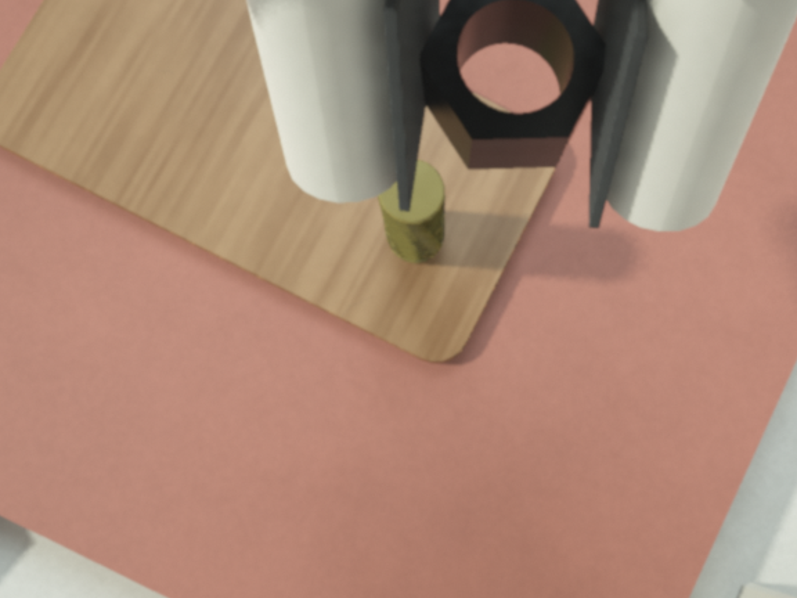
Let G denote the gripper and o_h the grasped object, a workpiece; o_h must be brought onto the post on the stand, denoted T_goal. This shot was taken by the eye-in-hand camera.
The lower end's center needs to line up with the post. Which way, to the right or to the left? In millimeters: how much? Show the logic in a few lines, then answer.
Lower end at (507, 94), post at (411, 190)
Gap along the axis ≈ 25.9 mm
Pushed straight on, it lands at (488, 200)
Its miss has a component of 77.2 px to the right
Scale that way ≈ 8.68 px/mm
Offset = 77.2 / 8.68 = 8.9 mm
=> 8.9 mm left
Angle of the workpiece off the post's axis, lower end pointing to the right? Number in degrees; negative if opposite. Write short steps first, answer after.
Lower end at (507, 94)
10 mm back along its center line: (520, 34)
If it were straight, that would be at (519, 29)
The difference has a component of 1.1 px to the right
At about 13.93 px/mm, that's 1.1 / 13.93 = 0.1 mm
Its upper end leans asin(0.1 / 10) = 1° that way, so its lower end points to the left
=> -1
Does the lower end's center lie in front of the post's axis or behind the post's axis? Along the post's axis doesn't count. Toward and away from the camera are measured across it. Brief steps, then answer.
Lower end at (507, 94), post at (411, 190)
Gap along the axis ≈ 25.9 mm
Pushed straight on, it lands at (488, 200)
Its miss has a component of 5.6 px toward the viewer
Scale that way ≈ 8.4 px/mm
Offset = 5.6 / 8.4 = 0.7 mm
=> in front
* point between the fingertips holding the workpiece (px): (508, 114)
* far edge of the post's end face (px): (413, 157)
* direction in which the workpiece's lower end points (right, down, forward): [-0.08, 0.06, 0.99]
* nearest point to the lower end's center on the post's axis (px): (401, 79)
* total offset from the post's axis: 8.9 mm
